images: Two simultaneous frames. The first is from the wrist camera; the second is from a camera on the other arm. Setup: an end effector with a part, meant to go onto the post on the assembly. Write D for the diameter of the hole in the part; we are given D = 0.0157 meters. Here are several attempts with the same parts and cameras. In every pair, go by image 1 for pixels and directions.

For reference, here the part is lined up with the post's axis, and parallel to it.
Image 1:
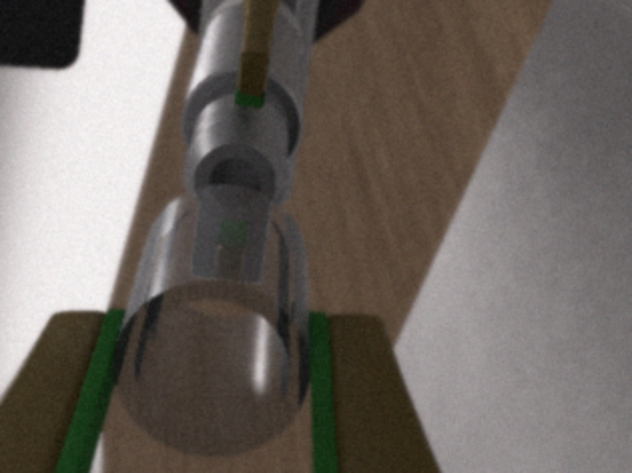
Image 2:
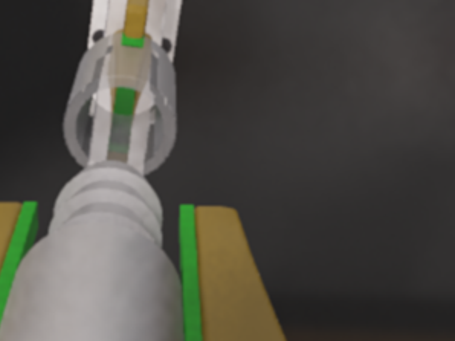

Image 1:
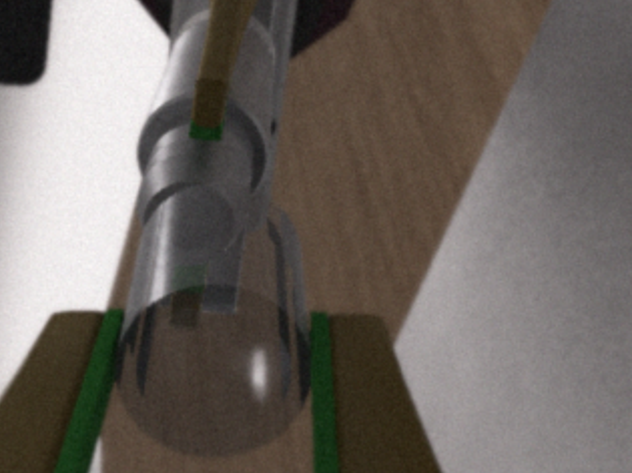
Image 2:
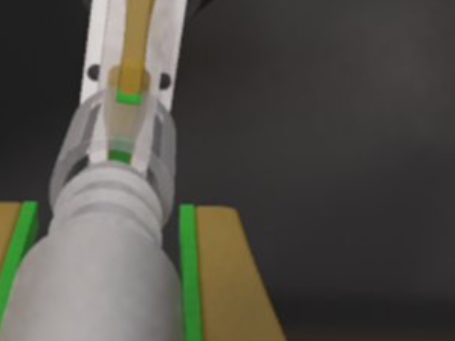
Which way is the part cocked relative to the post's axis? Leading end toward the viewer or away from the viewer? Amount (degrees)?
Toward, 1°
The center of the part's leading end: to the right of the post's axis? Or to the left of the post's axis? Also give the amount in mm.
Right, 4.6 mm
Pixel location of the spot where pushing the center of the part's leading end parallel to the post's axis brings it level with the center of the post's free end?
(224, 224)

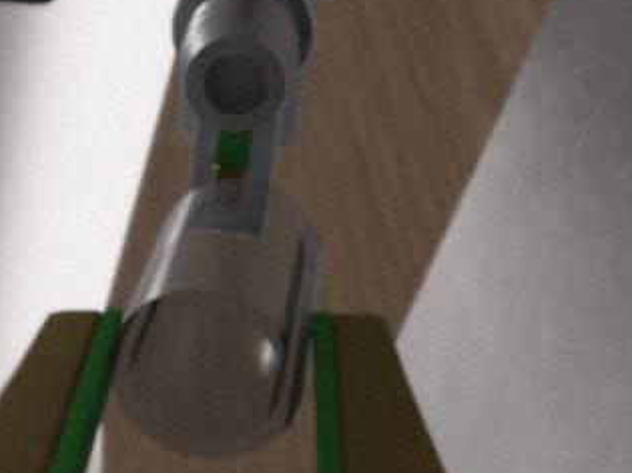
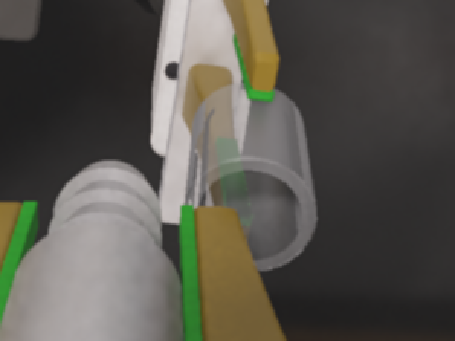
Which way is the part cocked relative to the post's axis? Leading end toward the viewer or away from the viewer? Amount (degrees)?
Toward, 4°
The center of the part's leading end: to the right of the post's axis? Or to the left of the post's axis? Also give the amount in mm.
Right, 3.1 mm
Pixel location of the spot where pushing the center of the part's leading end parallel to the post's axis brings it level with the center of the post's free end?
(242, 247)

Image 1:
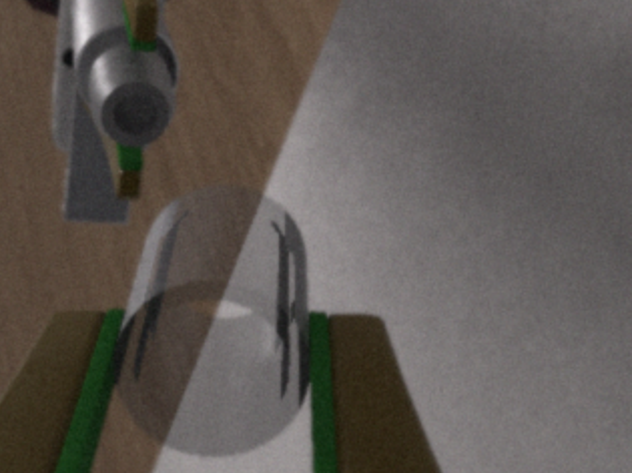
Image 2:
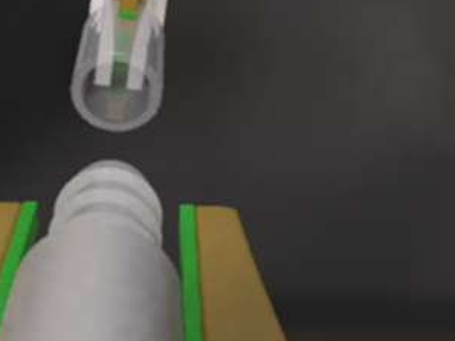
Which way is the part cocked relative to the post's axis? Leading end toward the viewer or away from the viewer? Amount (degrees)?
Away, 3°
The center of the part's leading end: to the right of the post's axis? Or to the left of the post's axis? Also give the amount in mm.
Right, 7.5 mm
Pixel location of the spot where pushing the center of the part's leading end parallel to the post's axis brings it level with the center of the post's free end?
(177, 103)

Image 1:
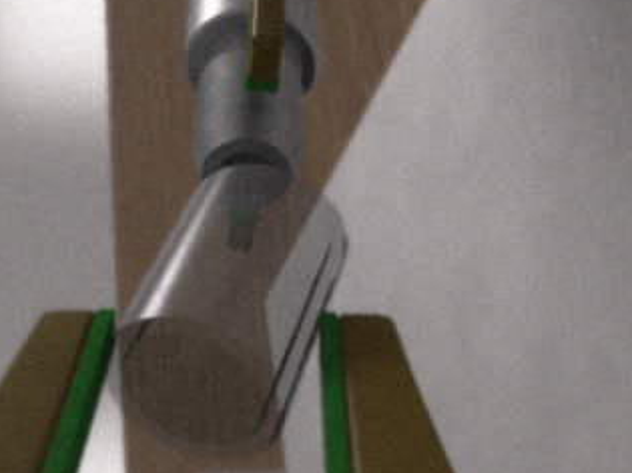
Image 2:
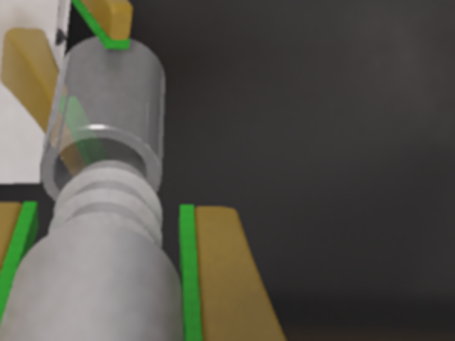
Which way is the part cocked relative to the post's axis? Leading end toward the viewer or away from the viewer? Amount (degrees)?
Away, 1°
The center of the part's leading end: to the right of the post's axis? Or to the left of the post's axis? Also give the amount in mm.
Right, 3.0 mm
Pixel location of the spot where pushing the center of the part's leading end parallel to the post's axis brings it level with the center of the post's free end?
(269, 162)

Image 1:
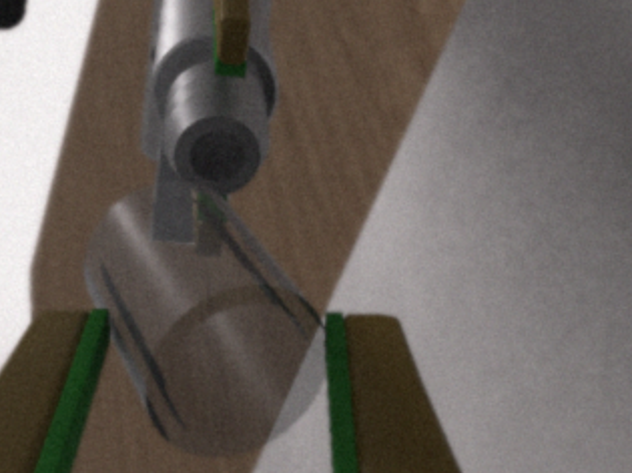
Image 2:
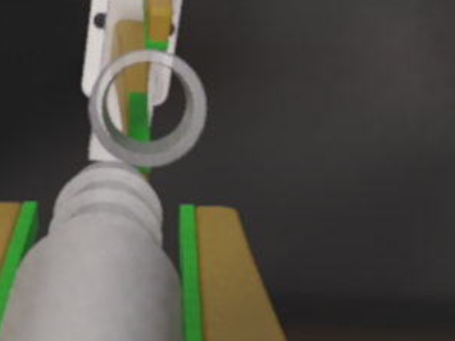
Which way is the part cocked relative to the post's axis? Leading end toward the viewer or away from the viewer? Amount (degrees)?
Toward, 1°
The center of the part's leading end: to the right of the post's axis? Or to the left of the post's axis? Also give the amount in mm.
Left, 6.5 mm
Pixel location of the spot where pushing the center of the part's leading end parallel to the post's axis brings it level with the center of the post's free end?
(169, 185)
